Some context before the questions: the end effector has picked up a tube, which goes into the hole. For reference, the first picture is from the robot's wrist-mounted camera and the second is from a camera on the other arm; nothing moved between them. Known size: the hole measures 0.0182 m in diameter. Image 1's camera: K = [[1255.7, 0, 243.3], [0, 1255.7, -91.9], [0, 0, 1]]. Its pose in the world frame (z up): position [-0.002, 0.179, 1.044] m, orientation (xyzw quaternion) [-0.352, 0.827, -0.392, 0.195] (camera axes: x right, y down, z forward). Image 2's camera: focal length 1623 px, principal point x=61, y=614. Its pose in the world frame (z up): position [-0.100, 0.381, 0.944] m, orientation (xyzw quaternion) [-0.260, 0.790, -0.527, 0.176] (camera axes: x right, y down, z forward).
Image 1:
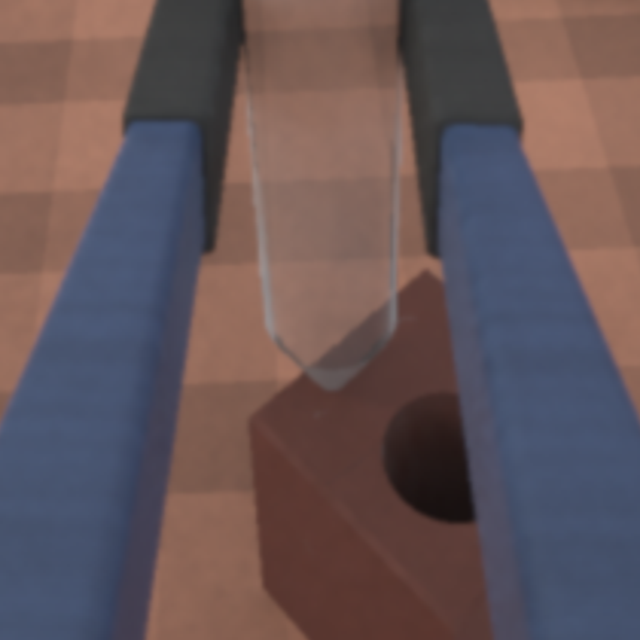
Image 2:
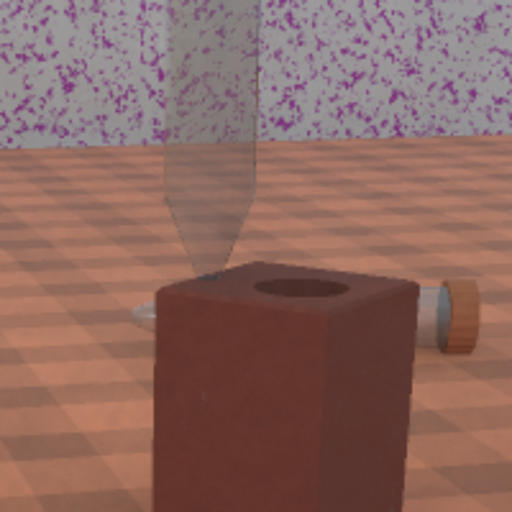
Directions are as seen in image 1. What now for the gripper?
Shift the tube 0.016 m right and 0.010 m toward the camera. Then slide it straight in.
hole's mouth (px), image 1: x=450, y=455
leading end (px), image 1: x=332, y=376
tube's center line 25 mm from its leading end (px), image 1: x=328, y=267
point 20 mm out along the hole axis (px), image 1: x=459, y=370
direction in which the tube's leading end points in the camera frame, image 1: [0.06, 0.79, 0.62]
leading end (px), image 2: x=208, y=278
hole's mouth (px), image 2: x=301, y=287
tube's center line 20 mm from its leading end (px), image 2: x=210, y=172
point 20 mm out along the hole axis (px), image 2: x=307, y=179
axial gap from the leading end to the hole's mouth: 0.000 m
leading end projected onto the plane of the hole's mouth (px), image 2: x=208, y=279
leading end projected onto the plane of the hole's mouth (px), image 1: x=332, y=376
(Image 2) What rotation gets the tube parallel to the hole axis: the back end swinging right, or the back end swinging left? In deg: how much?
1° right
